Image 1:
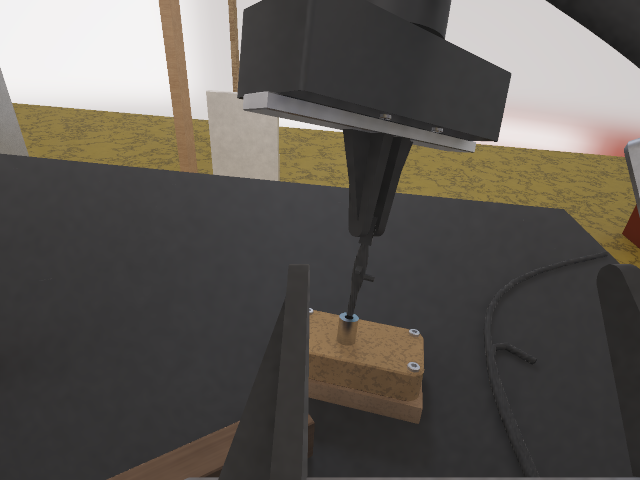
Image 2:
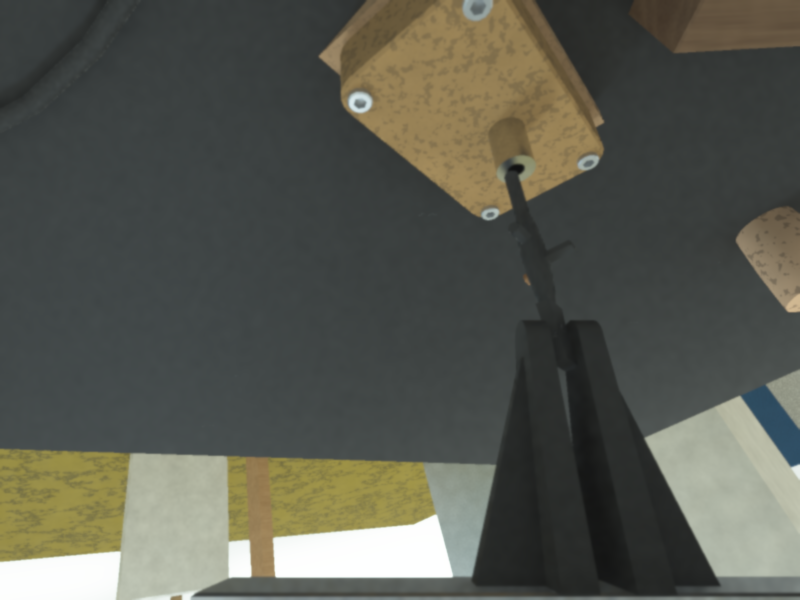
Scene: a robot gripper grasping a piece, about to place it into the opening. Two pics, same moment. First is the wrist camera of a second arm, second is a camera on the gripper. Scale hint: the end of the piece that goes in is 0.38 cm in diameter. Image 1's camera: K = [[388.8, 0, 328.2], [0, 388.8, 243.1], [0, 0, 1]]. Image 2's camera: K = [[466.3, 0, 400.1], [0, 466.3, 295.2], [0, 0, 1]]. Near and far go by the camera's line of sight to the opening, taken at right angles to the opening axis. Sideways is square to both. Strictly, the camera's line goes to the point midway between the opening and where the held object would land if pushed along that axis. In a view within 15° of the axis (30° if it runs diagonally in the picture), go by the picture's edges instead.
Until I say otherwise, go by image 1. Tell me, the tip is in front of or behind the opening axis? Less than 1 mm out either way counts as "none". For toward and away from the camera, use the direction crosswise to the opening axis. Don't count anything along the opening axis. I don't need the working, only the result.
behind
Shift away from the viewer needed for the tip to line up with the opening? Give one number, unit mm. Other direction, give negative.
-1.7
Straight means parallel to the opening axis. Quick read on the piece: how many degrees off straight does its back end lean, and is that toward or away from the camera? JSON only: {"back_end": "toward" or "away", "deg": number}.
{"back_end": "toward", "deg": 3}
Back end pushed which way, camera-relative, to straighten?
Away from the camera.
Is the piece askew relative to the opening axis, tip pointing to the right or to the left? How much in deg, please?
left, 4 deg
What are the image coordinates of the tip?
[349, 314]
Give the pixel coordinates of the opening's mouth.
[349, 317]
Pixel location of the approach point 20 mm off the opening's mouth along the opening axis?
[353, 282]
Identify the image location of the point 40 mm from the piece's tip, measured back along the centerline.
[364, 245]
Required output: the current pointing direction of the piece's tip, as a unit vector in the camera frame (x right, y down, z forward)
[-0.17, 0.92, 0.36]
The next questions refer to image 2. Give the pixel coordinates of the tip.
[511, 175]
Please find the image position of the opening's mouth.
[516, 169]
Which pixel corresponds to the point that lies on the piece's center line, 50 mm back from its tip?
[559, 344]
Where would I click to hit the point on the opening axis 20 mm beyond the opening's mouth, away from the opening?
[532, 231]
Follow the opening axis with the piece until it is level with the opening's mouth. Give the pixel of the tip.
[510, 173]
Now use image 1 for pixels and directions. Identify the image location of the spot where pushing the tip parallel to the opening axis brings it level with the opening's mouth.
[349, 315]
